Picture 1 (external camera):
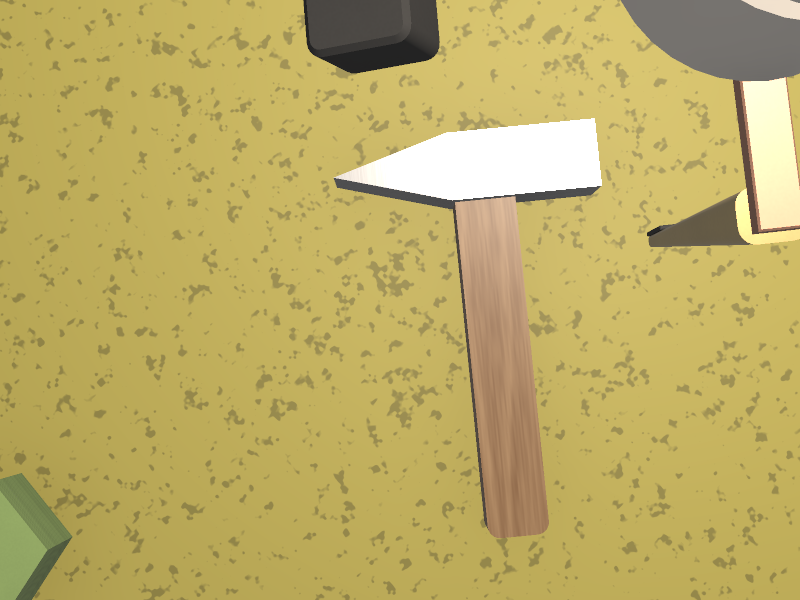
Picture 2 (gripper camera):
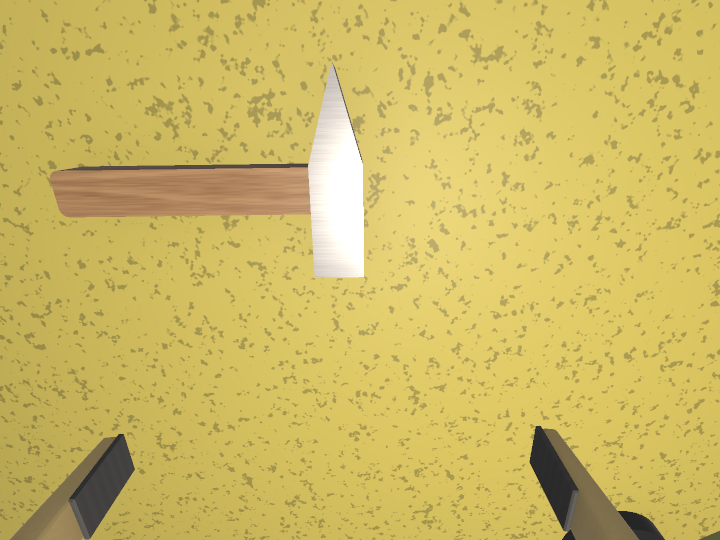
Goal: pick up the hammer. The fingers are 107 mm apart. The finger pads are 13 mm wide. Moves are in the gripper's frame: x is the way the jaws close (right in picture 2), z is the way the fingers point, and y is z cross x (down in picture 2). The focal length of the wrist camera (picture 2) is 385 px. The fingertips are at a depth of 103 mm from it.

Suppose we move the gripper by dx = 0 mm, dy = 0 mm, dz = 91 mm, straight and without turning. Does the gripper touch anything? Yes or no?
No

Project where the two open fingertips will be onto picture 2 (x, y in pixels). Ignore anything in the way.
(234, 301) and (453, 296)

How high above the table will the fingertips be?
74 mm
